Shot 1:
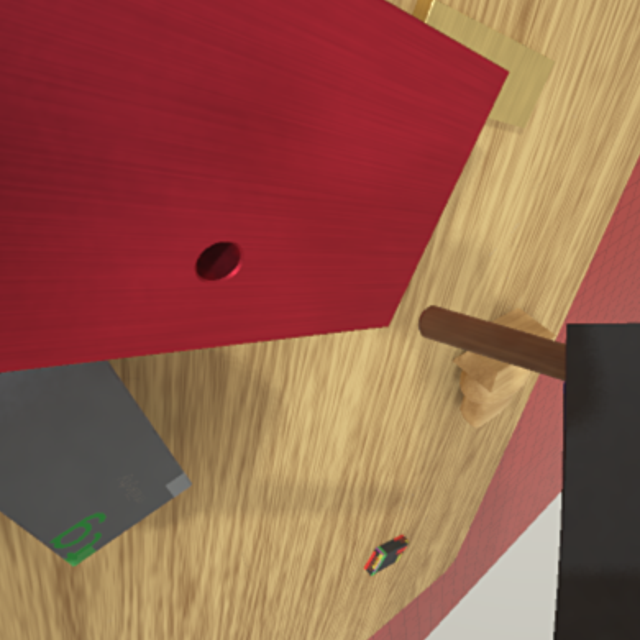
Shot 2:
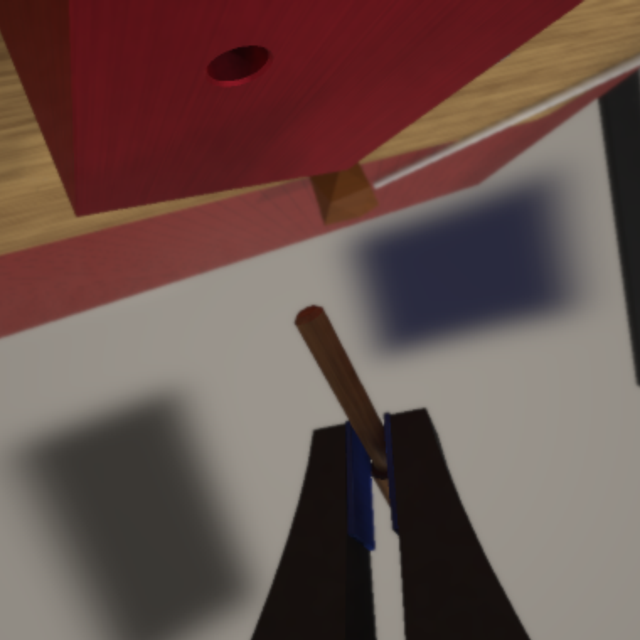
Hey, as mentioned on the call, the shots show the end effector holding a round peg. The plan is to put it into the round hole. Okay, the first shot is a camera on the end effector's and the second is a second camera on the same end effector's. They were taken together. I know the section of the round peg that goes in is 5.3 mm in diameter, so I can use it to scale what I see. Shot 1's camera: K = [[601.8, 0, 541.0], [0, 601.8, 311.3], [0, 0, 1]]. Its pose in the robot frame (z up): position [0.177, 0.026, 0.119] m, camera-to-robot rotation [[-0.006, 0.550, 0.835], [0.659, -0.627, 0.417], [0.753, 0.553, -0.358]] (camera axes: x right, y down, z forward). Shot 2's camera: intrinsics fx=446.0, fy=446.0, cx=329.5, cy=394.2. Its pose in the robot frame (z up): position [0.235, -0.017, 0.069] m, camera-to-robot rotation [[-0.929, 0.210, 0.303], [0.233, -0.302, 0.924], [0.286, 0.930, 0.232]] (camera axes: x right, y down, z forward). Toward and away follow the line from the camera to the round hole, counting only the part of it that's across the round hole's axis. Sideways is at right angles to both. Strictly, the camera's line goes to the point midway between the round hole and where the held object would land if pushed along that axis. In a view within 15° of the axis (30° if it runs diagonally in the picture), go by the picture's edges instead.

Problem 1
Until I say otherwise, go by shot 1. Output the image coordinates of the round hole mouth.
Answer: x=220, y=262
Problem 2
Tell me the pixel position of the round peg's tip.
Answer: x=424, y=319
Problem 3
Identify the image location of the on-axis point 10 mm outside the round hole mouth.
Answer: x=257, y=297
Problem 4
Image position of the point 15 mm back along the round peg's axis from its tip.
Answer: x=510, y=346
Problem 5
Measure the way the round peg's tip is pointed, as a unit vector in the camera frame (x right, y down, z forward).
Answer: [-0.93, -0.26, 0.27]
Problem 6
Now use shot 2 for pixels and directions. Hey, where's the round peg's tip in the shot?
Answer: x=306, y=311
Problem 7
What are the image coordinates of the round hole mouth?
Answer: x=239, y=67
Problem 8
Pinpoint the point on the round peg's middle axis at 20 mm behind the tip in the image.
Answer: x=355, y=403
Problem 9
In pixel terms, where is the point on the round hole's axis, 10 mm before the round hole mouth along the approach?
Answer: x=268, y=162
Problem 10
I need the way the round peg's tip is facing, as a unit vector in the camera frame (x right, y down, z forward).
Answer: [-0.43, -0.75, -0.50]
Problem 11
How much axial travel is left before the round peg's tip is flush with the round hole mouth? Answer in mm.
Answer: 28.1 mm
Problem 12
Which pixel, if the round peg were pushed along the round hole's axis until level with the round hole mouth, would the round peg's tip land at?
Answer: x=249, y=125
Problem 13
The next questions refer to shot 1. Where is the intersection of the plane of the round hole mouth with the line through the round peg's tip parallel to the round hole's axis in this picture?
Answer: x=314, y=230
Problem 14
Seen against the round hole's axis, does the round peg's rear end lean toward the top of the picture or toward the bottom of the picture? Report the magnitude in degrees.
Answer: 20 degrees up
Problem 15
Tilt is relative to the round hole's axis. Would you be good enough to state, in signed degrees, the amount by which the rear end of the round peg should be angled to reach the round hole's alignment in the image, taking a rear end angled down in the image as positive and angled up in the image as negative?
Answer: +20°
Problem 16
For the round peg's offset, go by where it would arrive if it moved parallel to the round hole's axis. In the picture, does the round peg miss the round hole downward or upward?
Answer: It misses upward in the picture.
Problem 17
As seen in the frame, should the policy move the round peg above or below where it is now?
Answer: Below
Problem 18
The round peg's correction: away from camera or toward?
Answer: Toward the camera.
